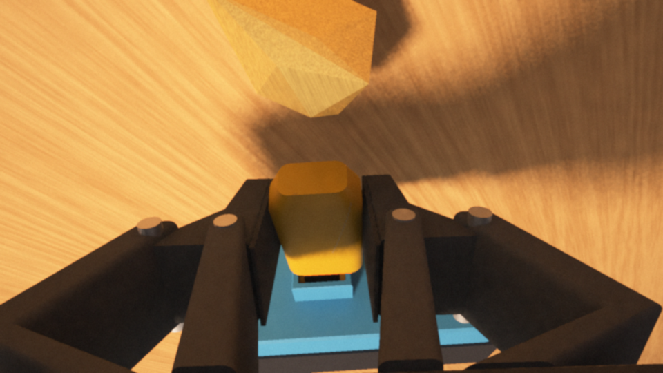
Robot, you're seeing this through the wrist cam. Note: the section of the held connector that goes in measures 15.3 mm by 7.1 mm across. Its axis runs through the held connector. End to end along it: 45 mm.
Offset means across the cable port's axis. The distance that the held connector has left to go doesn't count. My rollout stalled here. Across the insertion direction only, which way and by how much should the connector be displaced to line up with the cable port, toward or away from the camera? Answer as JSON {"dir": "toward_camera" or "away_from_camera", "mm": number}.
{"dir": "away_from_camera", "mm": 2}
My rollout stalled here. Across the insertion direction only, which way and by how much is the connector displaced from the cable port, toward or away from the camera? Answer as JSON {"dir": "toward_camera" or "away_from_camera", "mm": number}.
{"dir": "toward_camera", "mm": 2}
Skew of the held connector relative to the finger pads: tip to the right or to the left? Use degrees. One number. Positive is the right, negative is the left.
+3
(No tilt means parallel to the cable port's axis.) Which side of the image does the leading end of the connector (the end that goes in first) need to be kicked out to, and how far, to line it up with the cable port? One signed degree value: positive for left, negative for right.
2°
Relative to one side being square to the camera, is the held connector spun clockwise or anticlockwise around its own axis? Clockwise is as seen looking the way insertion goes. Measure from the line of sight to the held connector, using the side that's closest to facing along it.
Clockwise
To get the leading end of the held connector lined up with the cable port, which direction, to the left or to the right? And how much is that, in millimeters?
Left, 2 mm
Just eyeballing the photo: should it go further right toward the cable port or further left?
It should go further left.
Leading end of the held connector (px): (327, 264)
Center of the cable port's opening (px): (321, 271)
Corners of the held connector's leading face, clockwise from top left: (303, 255), (350, 253), (351, 273), (303, 276)
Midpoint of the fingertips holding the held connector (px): (319, 210)
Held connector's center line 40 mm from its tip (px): (314, 190)
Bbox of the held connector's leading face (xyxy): [303, 253, 351, 276]
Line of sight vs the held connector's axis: 26°
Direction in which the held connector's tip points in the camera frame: [0.07, 0.60, 0.80]
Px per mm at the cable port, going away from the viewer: 2.7
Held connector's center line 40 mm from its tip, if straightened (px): (319, 186)
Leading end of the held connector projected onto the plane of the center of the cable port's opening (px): (328, 274)
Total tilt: 2°
